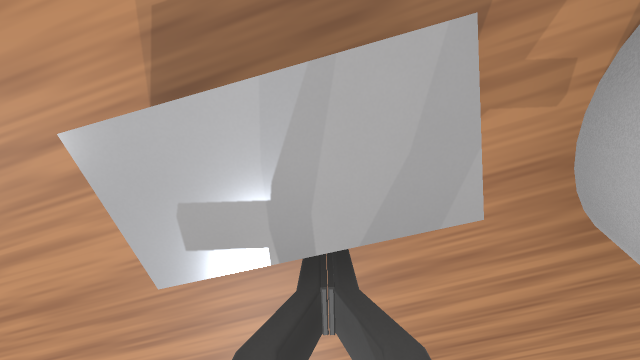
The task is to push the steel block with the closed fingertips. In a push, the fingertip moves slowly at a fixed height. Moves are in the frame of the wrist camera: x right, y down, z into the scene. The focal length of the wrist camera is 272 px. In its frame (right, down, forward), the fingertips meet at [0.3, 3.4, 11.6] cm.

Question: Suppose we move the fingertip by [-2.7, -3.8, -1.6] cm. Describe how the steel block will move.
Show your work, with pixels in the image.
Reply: The push goes from [326, 260] to [253, 170].
In the image, it goes mostly up.
The center of mass is at [291, 156]. Projected to the push's height, it's at [293, 150].
The push's line passes left of the center of mass.
Pushing up, left of the center of mass, turns it clockwise.
Answer: It slides, and turns clockwise by about 25° (seen from above).
